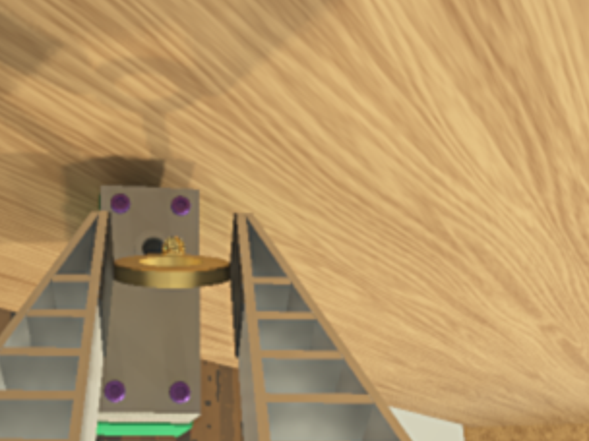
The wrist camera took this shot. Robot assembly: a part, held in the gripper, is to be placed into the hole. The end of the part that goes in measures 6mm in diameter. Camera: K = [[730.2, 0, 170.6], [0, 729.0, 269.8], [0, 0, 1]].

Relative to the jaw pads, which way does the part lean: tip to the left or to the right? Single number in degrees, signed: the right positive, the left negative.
1
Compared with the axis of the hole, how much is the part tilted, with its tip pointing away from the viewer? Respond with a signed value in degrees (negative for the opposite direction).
25
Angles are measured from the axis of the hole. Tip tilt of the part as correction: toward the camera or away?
As correction, the tip should be tilted 25° toward the camera.
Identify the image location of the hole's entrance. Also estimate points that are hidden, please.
(153, 247)
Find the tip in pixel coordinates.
(174, 246)
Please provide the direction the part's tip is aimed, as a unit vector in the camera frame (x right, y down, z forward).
[0.02, -0.15, 0.99]
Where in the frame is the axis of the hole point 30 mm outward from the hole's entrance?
(161, 208)
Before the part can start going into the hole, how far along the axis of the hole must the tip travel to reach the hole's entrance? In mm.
2 mm
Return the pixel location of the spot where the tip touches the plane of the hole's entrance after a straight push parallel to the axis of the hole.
(173, 248)
